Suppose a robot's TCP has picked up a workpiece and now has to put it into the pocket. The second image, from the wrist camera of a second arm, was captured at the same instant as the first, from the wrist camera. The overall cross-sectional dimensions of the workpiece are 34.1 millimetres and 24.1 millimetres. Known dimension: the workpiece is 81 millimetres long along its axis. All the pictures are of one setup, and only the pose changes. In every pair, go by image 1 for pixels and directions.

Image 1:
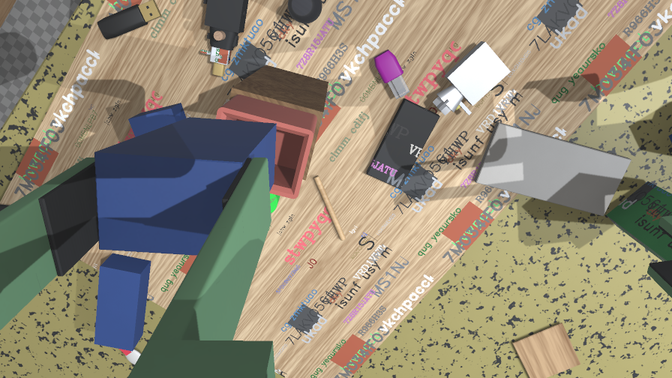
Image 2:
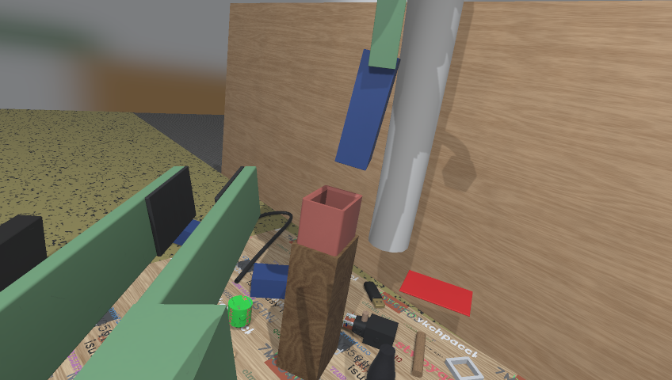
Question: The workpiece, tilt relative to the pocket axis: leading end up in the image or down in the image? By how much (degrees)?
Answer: down, 6°
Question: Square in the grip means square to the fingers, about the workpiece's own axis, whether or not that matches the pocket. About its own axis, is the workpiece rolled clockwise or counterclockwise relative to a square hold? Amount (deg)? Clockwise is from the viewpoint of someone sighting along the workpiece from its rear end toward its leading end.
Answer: clockwise, 4°
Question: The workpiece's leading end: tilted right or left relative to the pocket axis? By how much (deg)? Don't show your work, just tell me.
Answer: left, 2°
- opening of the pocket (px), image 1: (258, 154)
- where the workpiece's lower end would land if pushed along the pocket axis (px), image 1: (246, 132)

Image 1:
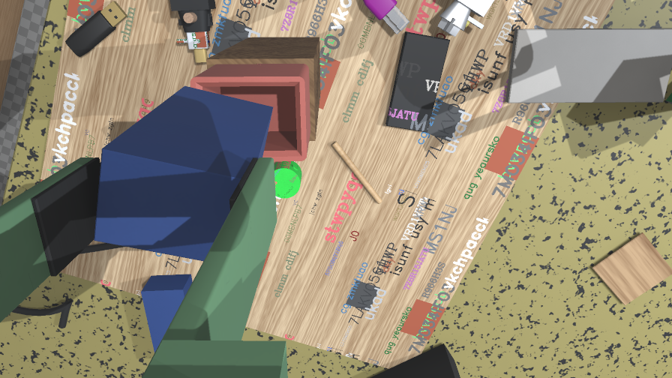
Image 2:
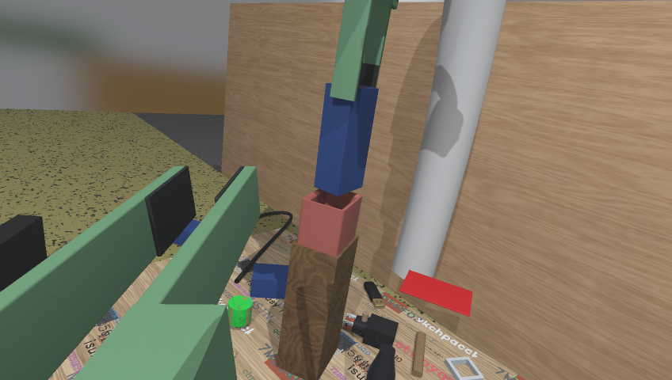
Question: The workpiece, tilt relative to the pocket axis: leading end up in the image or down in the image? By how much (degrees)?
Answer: 0°
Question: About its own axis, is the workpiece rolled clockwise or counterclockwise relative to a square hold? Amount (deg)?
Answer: clockwise, 15°
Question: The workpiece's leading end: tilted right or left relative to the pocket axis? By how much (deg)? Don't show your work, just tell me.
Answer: left, 3°
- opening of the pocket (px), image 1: (250, 120)
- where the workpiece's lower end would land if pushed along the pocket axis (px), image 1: (227, 122)

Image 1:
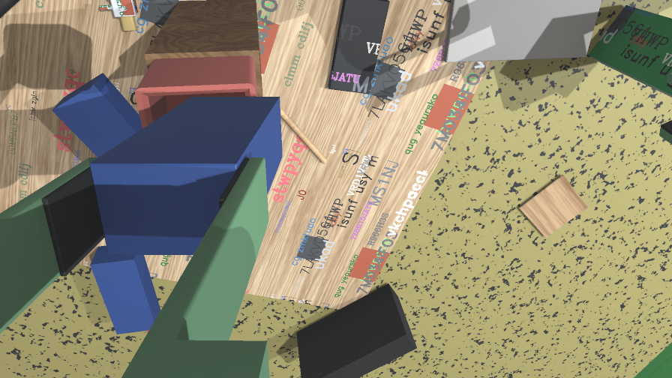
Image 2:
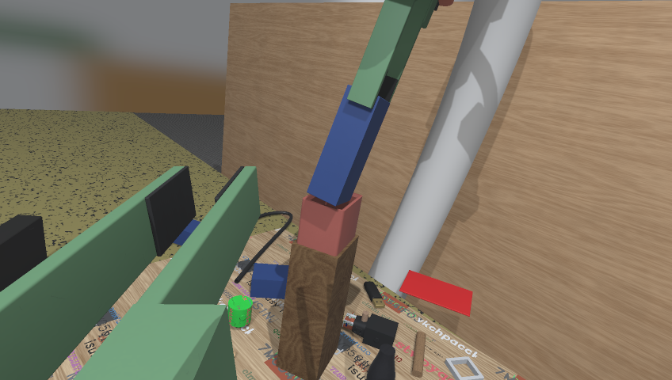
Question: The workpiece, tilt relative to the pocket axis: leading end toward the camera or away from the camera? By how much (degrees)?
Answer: away, 7°
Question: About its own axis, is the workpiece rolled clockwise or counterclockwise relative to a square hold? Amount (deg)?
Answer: 0°
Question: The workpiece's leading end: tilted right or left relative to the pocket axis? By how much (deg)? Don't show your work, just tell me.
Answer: right, 11°
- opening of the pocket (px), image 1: (201, 127)
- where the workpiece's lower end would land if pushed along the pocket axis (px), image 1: (238, 122)
